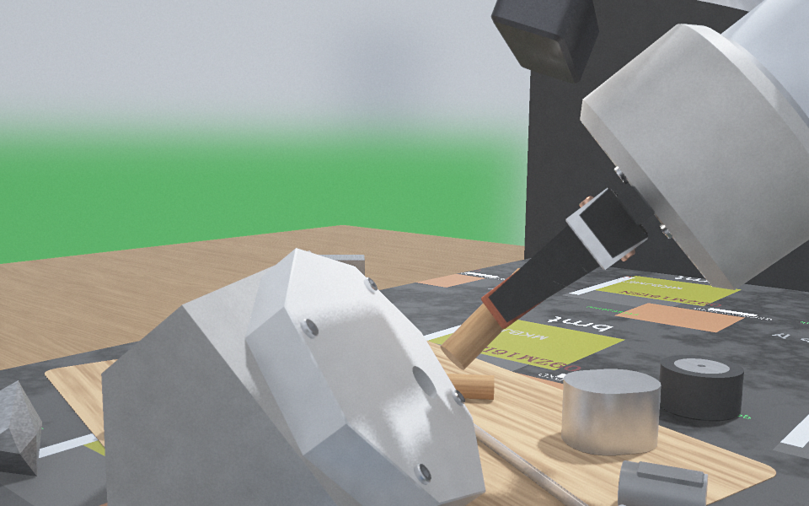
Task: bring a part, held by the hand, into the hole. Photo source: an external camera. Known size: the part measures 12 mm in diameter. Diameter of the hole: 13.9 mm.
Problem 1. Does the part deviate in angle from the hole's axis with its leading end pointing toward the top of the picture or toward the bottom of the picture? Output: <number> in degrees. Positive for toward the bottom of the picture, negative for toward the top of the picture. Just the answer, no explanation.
9
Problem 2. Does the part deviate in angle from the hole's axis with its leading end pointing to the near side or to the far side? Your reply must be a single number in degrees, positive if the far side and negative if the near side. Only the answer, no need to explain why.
-27
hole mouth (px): [424, 382]
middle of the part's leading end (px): [452, 358]
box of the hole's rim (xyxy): [412, 366, 437, 398]
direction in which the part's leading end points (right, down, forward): [-0.71, 0.67, -0.22]
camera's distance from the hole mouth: 29.0 cm
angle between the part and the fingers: 28 deg
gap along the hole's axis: 12.8 mm
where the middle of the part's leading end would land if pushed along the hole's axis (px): [424, 377]
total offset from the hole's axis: 2.9 mm
